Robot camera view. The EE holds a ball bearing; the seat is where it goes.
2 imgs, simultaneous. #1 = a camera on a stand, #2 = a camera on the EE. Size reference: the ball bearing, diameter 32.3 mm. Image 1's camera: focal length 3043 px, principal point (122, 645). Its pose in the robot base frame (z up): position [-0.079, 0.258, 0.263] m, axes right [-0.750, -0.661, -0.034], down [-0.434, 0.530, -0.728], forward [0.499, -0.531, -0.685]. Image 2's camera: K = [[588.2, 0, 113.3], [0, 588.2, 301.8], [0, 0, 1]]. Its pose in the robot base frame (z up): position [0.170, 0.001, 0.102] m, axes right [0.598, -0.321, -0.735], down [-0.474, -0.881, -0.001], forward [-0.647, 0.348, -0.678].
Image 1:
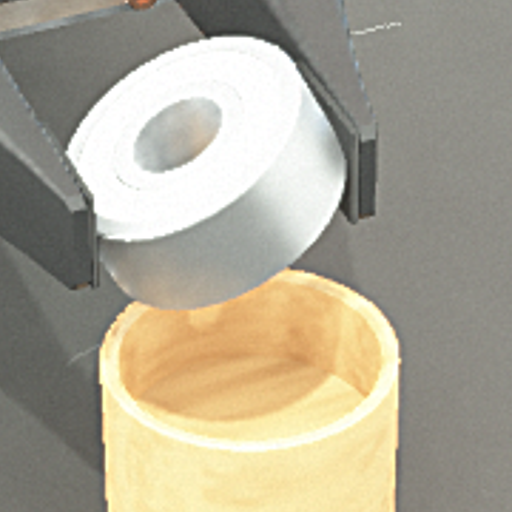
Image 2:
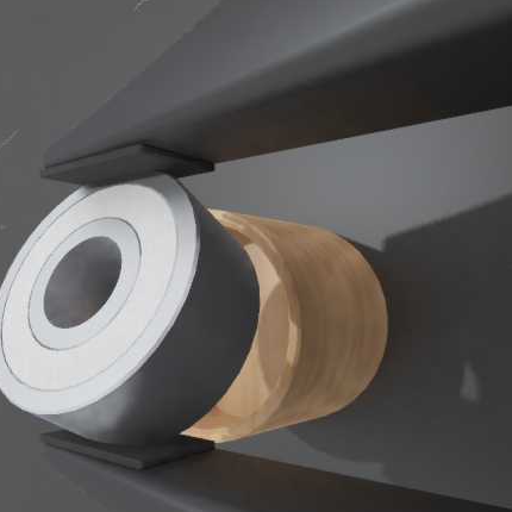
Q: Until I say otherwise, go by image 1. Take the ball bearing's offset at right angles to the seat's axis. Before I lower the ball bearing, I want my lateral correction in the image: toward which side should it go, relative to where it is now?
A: The right.
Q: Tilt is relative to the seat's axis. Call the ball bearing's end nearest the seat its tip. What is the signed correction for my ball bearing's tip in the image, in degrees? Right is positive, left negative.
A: -25.3°
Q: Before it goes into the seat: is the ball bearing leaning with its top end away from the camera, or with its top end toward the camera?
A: toward
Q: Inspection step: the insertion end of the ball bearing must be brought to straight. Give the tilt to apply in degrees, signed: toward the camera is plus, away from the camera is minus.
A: 7.6°
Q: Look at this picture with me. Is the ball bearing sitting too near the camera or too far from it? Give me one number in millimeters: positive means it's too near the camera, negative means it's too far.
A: -6.1 mm
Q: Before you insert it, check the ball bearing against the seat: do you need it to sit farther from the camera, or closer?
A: Closer
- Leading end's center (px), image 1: (225, 208)
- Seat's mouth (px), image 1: (249, 353)
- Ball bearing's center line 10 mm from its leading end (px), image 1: (189, 153)
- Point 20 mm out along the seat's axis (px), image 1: (248, 221)
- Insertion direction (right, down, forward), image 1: [0.03, 0.73, 0.68]
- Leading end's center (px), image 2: (147, 328)
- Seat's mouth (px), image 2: (194, 325)
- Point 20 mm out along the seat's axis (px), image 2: (100, 329)
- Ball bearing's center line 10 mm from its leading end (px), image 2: (99, 294)
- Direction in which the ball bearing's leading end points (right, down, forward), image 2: [0.63, 0.44, 0.64]
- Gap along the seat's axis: 17.6 mm
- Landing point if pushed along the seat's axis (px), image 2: (228, 324)
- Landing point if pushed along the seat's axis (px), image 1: (227, 323)
